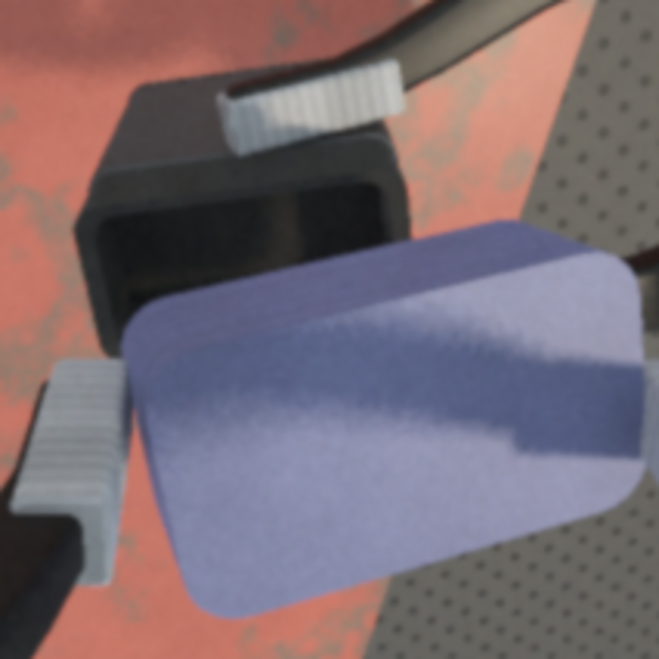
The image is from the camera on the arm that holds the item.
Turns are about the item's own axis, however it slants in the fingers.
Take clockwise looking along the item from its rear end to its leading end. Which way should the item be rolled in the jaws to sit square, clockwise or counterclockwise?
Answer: clockwise
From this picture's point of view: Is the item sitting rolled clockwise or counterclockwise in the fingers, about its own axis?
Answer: counterclockwise
